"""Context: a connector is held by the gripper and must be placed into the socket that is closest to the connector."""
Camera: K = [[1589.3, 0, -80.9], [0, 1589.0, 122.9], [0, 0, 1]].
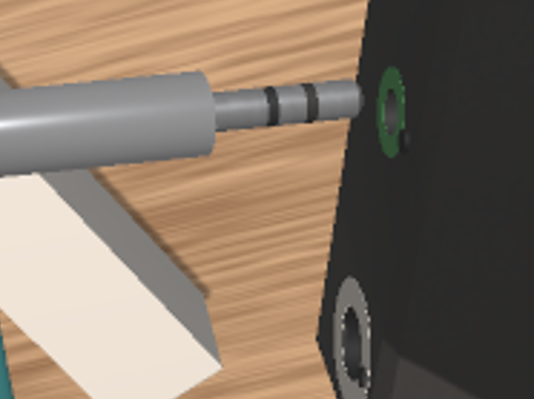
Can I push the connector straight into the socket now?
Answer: No. Swing the connector's rear end 6° toward the top of the picture and 6° to the far side, pivoting on its leading end. Move the connector 1.3 mm toward the bottom of the picture and 2.4 mm to the near side. Then push it straight in.
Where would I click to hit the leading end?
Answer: [357, 97]
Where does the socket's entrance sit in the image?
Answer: [391, 112]
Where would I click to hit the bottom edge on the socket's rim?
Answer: [391, 136]
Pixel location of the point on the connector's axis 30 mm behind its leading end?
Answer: [22, 131]
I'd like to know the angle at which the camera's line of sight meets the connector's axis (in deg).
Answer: 68°
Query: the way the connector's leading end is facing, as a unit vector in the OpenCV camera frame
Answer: [0.99, -0.10, 0.11]
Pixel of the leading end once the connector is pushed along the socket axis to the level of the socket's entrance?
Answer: [383, 97]
